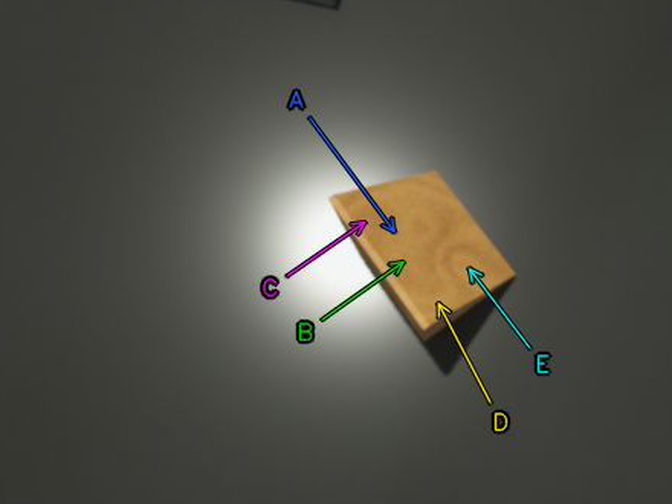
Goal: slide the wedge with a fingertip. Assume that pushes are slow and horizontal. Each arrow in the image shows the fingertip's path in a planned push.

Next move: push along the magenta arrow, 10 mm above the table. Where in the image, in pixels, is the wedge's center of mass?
[416, 255]

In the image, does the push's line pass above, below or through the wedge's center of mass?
Above it

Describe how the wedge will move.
It slides, and turns clockwise by about 45° (seen from above).
